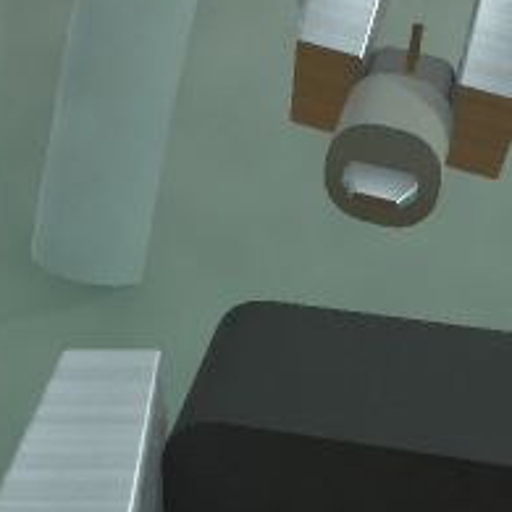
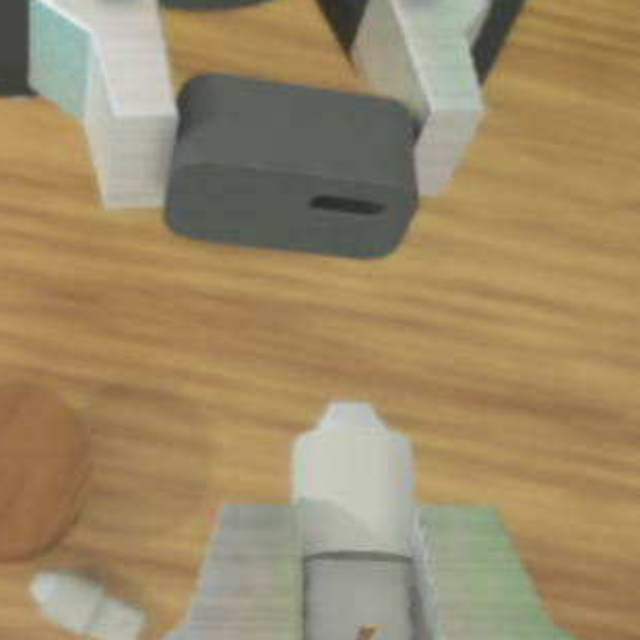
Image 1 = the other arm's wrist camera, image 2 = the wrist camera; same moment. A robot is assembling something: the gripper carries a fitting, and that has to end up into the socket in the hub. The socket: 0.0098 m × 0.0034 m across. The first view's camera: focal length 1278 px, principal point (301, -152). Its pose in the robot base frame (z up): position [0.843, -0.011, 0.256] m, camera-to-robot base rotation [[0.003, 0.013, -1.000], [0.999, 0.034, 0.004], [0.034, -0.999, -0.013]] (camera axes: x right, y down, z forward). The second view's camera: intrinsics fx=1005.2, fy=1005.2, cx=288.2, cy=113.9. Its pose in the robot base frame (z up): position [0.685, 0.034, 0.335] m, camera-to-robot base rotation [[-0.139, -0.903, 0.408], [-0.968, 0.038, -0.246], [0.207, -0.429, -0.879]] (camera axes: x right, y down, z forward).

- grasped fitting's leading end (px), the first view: (374, 201)
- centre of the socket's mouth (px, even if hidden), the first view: (320, 367)
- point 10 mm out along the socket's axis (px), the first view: (340, 300)
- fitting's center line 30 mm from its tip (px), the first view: (409, 82)
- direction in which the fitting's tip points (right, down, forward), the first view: [-0.21, 0.26, -0.94]
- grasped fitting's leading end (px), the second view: (349, 405)
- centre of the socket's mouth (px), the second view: (347, 208)
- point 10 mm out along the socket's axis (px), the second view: (349, 269)
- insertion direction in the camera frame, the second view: [0.01, -0.75, 0.66]
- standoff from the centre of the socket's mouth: 29 mm
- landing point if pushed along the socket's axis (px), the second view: (343, 208)
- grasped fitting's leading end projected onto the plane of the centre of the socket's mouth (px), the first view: (325, 370)
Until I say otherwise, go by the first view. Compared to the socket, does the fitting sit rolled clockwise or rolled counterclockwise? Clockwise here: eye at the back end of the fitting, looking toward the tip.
counterclockwise
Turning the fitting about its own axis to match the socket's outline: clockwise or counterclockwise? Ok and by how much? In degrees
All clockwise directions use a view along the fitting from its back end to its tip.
clockwise, 8°
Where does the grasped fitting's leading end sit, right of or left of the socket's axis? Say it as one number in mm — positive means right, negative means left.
1
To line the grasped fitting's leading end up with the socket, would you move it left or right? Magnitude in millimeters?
left, 1 mm
